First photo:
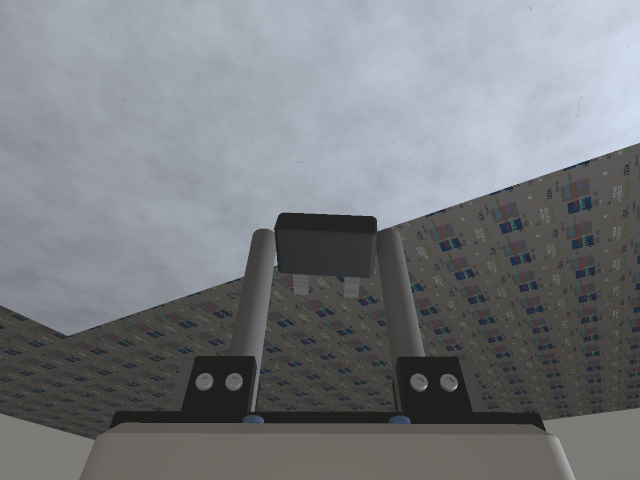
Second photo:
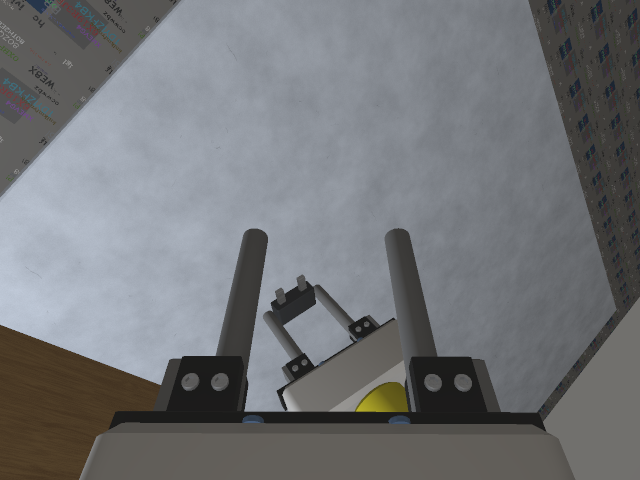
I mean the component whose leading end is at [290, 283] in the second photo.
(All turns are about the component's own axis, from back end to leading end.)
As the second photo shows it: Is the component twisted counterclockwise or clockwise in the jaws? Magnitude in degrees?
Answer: counterclockwise, 5 degrees
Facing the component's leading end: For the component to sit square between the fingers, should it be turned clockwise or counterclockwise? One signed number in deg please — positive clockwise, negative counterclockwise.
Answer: 5
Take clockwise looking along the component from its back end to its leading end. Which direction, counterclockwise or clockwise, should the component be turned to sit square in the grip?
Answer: counterclockwise
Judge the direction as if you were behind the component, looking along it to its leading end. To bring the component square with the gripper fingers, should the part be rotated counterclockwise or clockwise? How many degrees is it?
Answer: counterclockwise, 5 degrees
